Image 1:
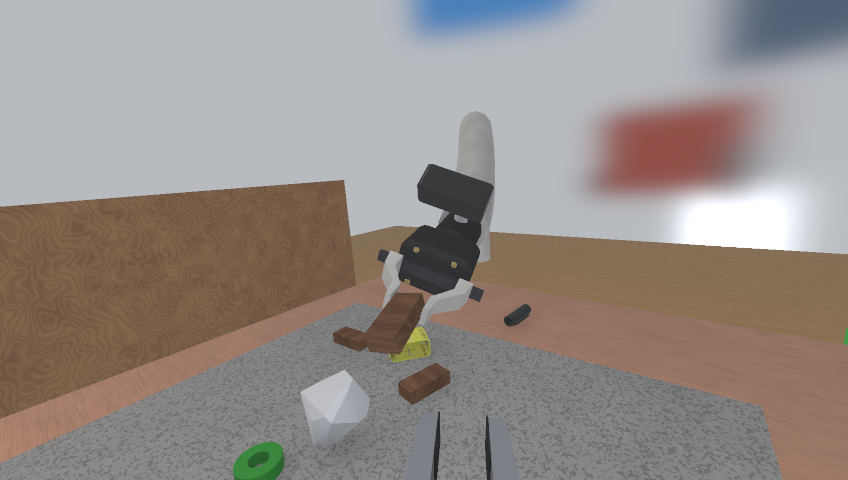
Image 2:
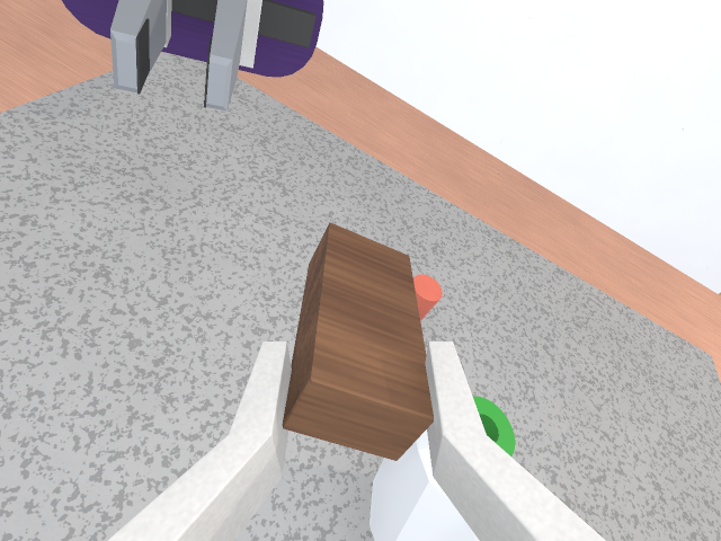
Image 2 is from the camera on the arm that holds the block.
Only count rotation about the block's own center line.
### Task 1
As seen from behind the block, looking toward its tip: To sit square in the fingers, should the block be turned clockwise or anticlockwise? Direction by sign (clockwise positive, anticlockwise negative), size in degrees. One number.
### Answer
-26
